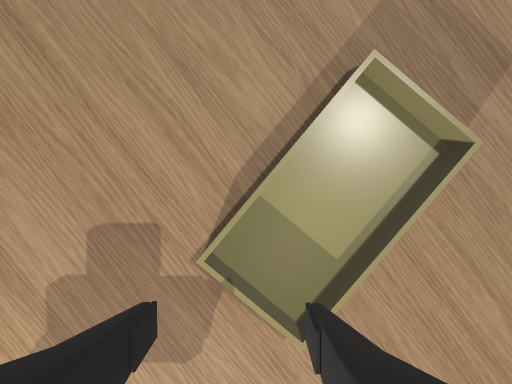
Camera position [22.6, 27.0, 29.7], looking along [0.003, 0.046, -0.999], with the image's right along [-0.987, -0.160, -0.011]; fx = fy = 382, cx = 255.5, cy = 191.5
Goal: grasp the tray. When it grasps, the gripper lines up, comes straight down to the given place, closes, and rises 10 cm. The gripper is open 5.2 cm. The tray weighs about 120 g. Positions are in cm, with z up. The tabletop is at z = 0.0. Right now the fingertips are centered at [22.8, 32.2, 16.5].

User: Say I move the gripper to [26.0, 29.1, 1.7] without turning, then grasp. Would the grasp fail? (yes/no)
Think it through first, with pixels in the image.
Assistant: Open fingertips: [173, 195] and [244, 196]
Their height above the table: 1.7 cm
Way in: a finger hits the tray at [243, 206].
Answer: yes

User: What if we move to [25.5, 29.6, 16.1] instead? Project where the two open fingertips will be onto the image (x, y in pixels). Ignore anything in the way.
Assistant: [97, 231] and [241, 232]

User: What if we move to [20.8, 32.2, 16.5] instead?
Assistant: [213, 328] and [361, 329]

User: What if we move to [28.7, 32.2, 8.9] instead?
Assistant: [89, 249] and [182, 250]

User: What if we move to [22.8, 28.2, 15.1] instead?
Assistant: [182, 203] and [318, 204]
